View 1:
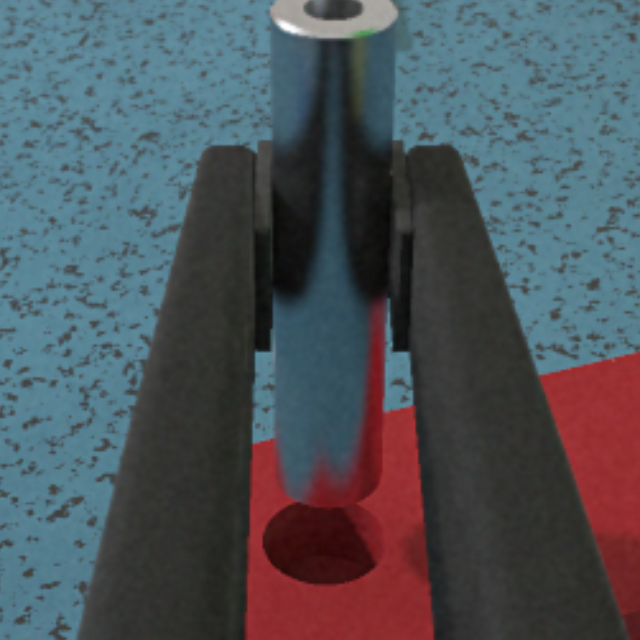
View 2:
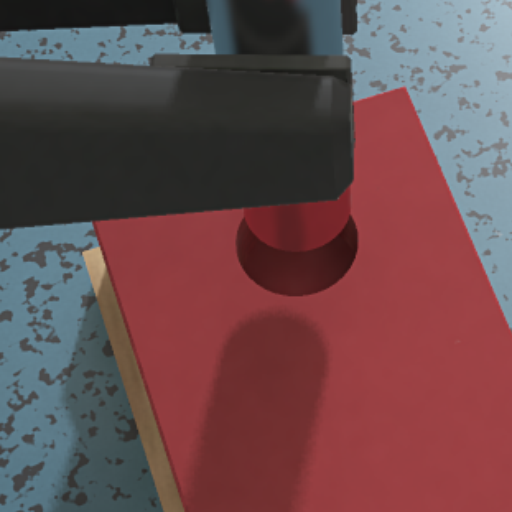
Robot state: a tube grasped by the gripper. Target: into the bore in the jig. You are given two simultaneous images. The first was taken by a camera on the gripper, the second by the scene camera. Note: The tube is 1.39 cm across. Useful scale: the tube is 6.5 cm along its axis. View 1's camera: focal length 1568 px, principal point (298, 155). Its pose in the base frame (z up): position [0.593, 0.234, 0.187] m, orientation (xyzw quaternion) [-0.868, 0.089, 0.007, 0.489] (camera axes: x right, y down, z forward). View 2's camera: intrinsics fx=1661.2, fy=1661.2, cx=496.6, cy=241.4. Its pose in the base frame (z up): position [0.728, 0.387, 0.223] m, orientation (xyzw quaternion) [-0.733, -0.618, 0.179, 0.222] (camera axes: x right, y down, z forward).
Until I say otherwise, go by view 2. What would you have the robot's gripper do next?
It's lined up and straight, so push it straight in.
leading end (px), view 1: (328, 471)
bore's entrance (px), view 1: (324, 539)
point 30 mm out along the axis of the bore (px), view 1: (326, 356)
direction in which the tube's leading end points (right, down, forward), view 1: [0.00, 0.87, 0.49]
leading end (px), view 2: (297, 203)
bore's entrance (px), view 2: (297, 241)
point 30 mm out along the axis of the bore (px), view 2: (283, 124)
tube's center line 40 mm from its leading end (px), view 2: (276, 23)
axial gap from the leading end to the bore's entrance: 11 mm
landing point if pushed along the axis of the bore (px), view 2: (302, 243)
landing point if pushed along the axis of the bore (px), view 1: (327, 536)
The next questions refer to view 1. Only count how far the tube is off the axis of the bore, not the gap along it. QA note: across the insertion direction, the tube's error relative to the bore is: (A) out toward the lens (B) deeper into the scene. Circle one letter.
B
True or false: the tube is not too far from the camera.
False
